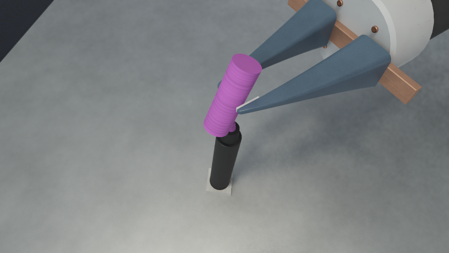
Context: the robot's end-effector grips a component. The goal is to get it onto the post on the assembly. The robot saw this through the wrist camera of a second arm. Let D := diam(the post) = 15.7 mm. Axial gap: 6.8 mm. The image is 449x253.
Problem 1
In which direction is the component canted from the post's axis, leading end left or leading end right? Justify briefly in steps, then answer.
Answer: Leading end at (216, 127)
50 mm back along its center line: (242, 73)
If it were straight, that would be at (222, 82)
The difference has a component of 18.3 px right
At about 1.63 px/mm, that's 18.3 / 1.63 = 11.2 mm
Its rear end leans asin(11.2 / 50) = 13° that way, so its leading end points left
=> Left
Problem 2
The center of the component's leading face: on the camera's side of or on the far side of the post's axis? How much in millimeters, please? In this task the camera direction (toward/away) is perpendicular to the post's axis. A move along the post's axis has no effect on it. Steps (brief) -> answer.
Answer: Leading end at (216, 127), post at (232, 121)
Gap along the axis ≈ 6.8 mm
Pushed straight on, it lands at (215, 131)
Its miss has a component of 12.8 px towards the camera
Scale that way ≈ 1.1 px/mm
Offset = 12.8 / 1.1 = 11.6 mm
=> Camera's side, 11.6 mm
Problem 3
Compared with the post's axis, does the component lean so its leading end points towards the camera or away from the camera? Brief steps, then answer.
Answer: Leading end at (216, 127)
50 mm back along its center line: (242, 73)
If it were straight, that would be at (222, 82)
The difference has a component of 15.8 px away from the camera
At about 1.23 px/mm, that's 15.8 / 1.23 = 12.8 mm
Its rear end leans asin(12.8 / 50) = 15° that way, so its leading end points towards the camera
=> Towards
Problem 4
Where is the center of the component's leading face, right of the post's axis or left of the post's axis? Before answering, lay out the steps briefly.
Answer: Leading end at (216, 127), post at (232, 121)
Gap along the axis ≈ 6.8 mm
Pushed straight on, it lands at (215, 131)
Its miss has a component of 14.8 px left
Scale that way ≈ 1.31 px/mm
Offset = 14.8 / 1.31 = 11.3 mm
=> Left
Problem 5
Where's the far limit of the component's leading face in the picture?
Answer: (217, 118)
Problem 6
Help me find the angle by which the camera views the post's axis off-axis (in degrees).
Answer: 34°
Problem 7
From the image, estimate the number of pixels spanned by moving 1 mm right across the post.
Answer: 1.3
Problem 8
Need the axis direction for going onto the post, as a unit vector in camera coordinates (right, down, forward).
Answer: [-0.10, 0.53, 0.84]
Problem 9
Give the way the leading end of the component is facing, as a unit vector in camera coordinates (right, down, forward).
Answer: [-0.35, 0.67, 0.65]
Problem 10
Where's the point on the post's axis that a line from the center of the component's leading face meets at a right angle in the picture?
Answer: (233, 116)
